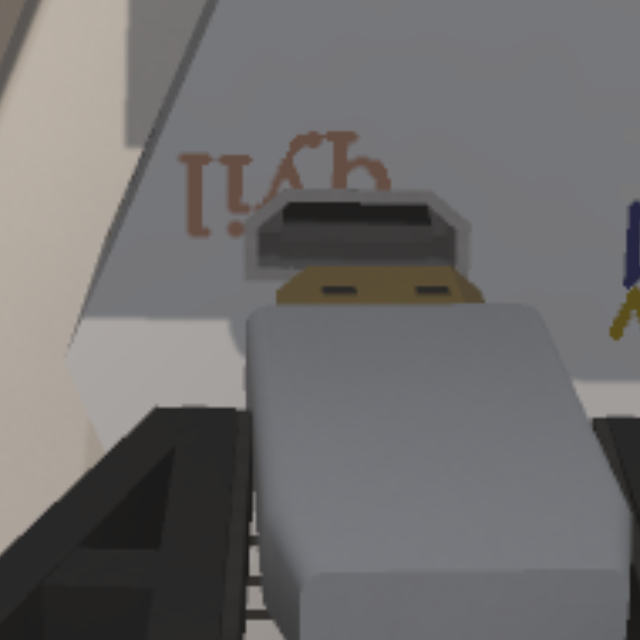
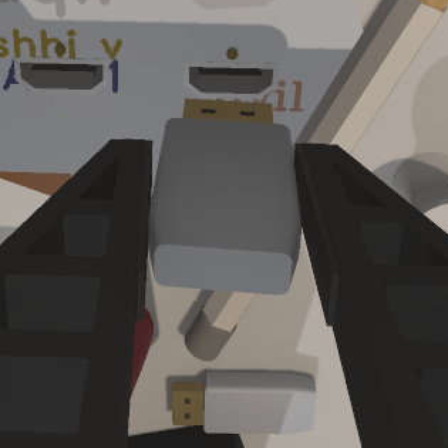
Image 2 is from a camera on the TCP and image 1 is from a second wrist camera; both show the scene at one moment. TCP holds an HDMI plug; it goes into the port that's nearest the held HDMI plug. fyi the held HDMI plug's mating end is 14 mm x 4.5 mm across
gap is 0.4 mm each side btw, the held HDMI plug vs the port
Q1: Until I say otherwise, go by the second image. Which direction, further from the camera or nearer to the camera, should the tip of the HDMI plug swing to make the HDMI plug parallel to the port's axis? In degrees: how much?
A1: 5.1° nearer
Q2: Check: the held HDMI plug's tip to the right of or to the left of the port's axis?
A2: left
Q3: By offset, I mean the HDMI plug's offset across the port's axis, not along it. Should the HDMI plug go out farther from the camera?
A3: Yes
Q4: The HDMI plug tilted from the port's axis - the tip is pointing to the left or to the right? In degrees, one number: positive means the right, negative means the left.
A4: 3.1
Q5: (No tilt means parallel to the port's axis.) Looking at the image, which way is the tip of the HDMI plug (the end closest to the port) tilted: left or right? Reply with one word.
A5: right
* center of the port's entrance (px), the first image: [357, 236]
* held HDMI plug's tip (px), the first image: [377, 295]
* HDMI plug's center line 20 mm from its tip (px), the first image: [414, 434]
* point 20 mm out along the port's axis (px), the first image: [367, 329]
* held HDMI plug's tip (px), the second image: [227, 112]
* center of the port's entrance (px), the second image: [230, 80]
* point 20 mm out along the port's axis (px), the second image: [236, 146]
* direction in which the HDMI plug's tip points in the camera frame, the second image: [0.10, -0.38, 0.92]
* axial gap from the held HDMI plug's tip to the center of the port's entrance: 11.4 mm
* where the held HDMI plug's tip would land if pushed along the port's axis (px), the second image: [224, 77]
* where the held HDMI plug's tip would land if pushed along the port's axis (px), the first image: [371, 244]
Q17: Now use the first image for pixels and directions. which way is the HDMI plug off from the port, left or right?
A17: right
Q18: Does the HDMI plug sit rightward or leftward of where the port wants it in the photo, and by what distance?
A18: Rightward, 1.0 mm
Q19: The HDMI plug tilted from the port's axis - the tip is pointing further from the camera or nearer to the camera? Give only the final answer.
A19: nearer
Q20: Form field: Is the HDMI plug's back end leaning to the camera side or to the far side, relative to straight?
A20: The back end leans 5.2° to the far side.
